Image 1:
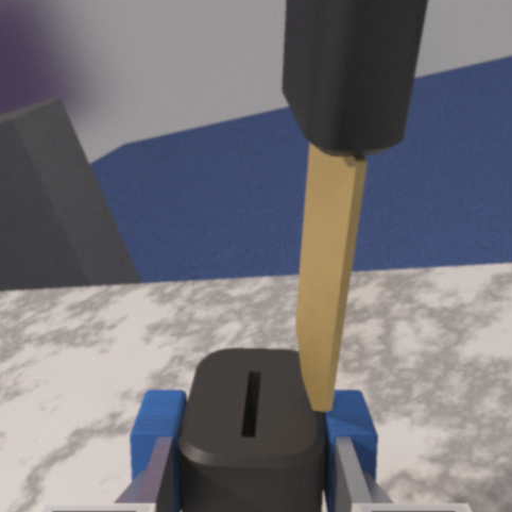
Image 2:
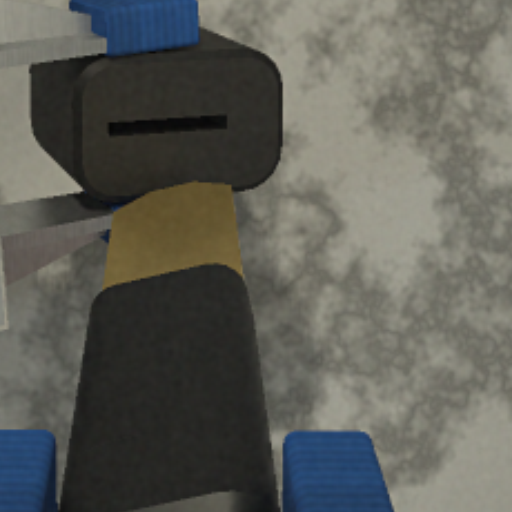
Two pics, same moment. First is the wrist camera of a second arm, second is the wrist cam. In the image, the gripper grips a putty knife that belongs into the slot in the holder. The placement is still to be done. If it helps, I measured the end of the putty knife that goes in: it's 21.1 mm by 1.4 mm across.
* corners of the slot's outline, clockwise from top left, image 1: x=248, y=371, x=261, y=371, x=255, y=437, x=240, y=437
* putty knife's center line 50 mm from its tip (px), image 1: x=332, y=173
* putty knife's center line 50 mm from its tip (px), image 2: x=171, y=290
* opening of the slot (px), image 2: x=168, y=125
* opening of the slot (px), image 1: x=251, y=401
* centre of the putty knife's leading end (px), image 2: x=172, y=188
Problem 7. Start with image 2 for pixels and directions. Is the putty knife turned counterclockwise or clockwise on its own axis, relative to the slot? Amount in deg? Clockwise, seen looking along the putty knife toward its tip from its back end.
counterclockwise, 14°
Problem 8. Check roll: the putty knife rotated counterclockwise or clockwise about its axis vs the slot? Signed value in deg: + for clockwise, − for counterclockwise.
-14
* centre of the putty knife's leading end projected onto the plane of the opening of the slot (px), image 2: x=169, y=185
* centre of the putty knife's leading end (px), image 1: x=309, y=393
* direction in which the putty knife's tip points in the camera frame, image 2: [0.02, -0.26, 0.96]
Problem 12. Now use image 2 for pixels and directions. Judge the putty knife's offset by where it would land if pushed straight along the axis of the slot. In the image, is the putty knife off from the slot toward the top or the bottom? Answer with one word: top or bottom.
bottom
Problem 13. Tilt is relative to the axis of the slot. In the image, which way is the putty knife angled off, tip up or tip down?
Tip up
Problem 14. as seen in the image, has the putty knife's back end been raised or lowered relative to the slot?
it's been lowered.
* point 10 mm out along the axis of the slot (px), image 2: x=185, y=137
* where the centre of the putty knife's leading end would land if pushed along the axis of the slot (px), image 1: x=308, y=403
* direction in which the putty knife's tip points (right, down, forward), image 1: [-0.02, 0.79, 0.61]
